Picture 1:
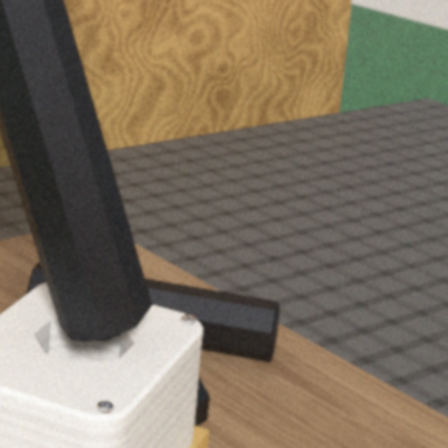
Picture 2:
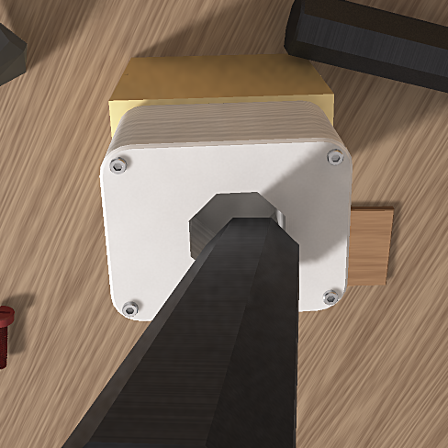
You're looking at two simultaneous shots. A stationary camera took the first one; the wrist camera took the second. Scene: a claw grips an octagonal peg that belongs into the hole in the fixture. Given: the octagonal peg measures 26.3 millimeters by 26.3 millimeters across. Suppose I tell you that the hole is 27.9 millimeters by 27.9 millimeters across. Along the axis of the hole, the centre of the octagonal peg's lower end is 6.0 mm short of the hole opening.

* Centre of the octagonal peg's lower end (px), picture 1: (107, 319)
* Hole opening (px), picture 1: (84, 338)
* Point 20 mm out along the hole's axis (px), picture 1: (88, 275)
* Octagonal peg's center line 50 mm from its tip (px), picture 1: (60, 164)
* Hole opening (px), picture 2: (237, 236)
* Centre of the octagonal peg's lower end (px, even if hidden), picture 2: (253, 262)
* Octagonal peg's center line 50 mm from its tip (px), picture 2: (233, 324)
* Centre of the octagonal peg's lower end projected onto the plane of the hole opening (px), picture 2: (251, 251)
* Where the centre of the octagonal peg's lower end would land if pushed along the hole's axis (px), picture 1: (105, 338)
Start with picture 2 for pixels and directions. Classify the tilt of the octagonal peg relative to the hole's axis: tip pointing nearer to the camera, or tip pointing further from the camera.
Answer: Further
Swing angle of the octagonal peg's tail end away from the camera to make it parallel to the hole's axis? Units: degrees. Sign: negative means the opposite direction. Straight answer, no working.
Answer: 18
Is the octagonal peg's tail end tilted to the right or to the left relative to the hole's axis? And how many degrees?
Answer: Left, 7°
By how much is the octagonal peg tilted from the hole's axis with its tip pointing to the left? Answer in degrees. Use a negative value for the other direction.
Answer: -7
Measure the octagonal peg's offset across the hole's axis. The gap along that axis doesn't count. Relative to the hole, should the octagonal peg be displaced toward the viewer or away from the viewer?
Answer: Toward the viewer
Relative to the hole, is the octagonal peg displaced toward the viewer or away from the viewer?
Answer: Away from the viewer
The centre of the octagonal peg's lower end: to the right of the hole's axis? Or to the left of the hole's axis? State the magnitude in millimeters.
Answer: Right, 3.4 mm
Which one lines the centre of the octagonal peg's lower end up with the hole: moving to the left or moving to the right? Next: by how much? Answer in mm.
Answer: Left, 3.4 mm
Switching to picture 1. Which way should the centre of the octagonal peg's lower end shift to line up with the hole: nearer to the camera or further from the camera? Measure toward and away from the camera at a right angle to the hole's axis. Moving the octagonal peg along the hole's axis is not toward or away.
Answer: Nearer
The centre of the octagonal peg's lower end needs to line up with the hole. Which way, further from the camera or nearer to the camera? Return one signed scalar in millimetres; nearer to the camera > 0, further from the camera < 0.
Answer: 1.4
